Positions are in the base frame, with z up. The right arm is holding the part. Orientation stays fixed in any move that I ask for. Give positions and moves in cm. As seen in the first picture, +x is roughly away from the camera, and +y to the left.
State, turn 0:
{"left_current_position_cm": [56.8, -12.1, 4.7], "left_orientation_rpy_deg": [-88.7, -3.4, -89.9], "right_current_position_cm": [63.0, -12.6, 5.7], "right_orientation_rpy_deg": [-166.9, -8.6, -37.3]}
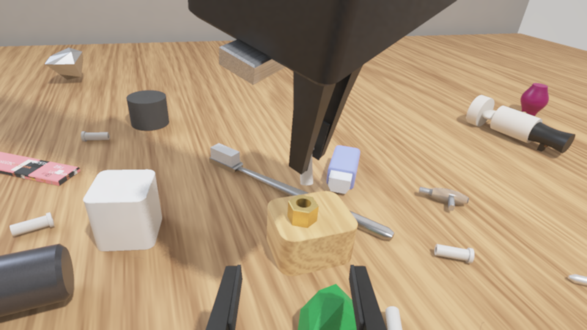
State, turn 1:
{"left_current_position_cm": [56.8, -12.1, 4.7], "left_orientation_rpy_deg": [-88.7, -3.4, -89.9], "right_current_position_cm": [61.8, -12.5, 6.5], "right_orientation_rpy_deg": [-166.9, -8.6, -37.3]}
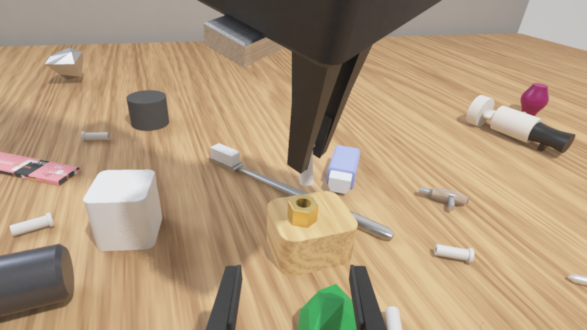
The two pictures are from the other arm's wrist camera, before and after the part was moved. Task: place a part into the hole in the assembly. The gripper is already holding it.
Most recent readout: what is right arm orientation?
[-166.9, -8.6, -37.3]
